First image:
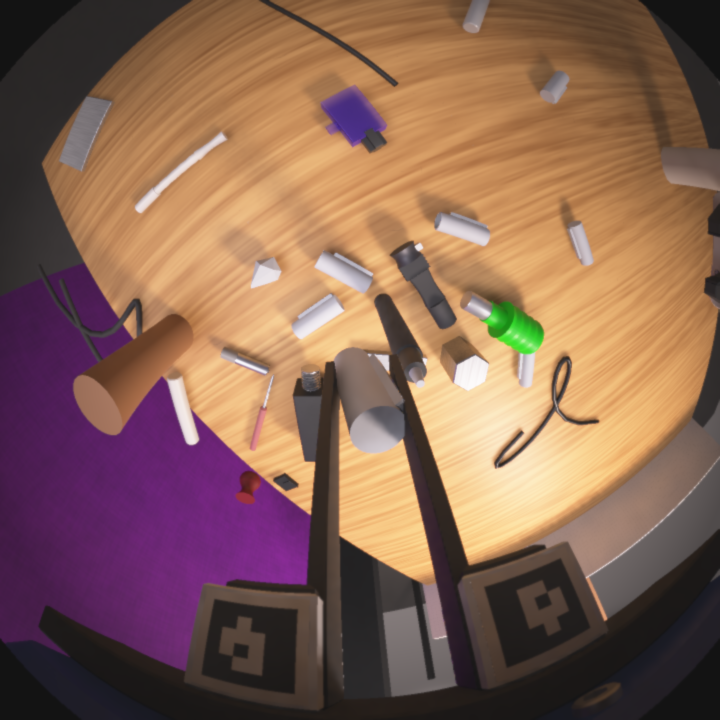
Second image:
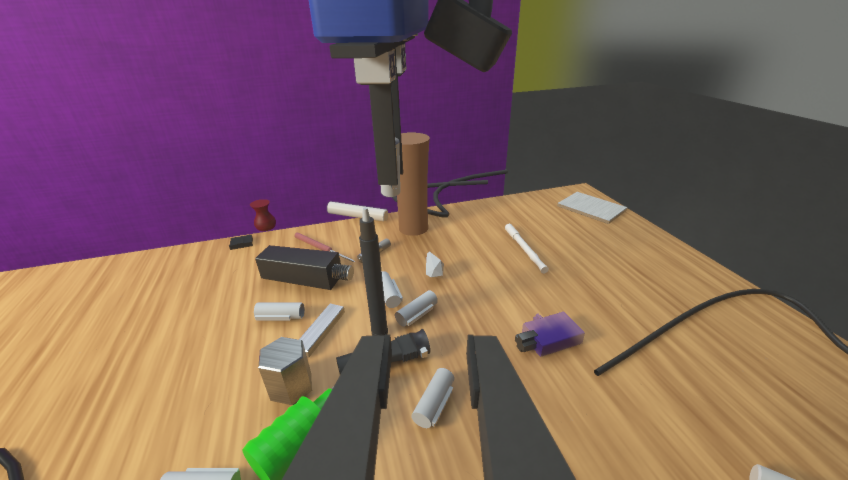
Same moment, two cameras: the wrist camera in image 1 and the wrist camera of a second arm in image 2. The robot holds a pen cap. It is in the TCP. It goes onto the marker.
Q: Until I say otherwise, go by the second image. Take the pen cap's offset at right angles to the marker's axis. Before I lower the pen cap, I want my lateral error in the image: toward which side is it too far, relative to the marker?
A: The right.
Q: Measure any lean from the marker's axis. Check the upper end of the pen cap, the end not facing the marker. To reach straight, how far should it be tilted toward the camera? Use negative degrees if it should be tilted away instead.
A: -9°
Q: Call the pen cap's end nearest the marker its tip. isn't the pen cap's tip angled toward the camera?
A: no
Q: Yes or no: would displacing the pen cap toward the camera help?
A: Yes
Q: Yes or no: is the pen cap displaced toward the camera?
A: No
